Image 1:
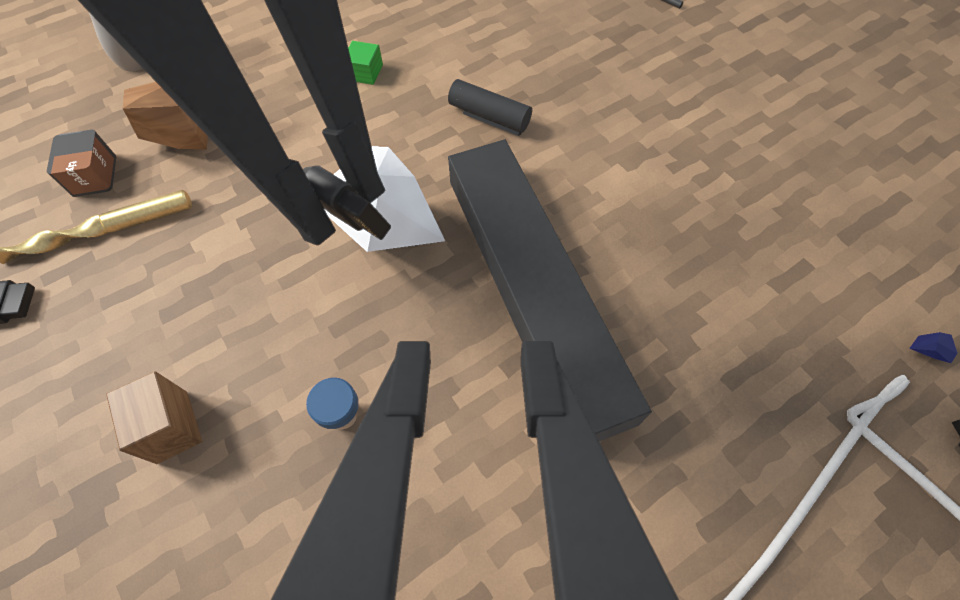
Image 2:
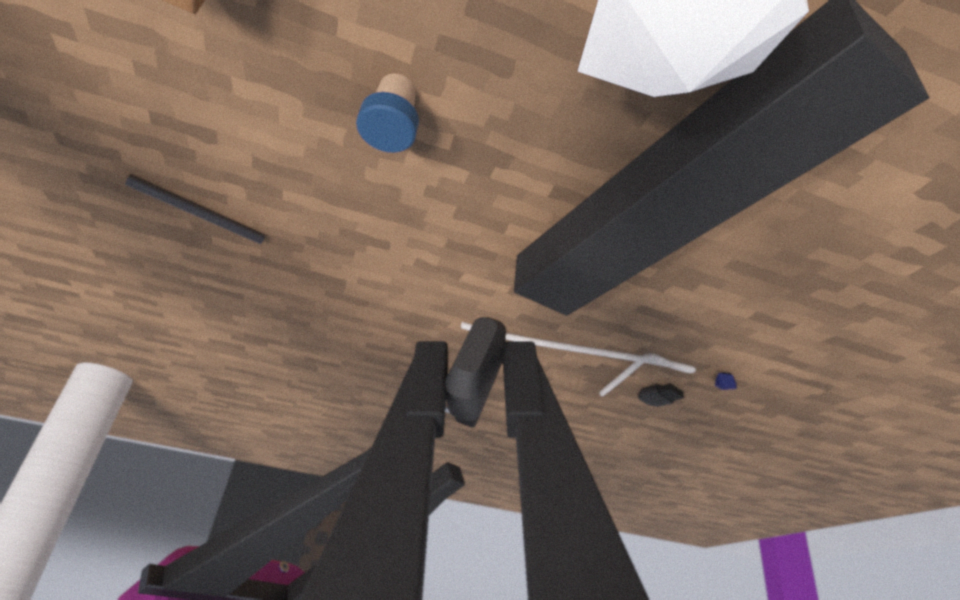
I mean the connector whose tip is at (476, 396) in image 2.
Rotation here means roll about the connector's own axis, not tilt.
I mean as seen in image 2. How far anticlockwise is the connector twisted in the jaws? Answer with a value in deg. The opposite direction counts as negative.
-22
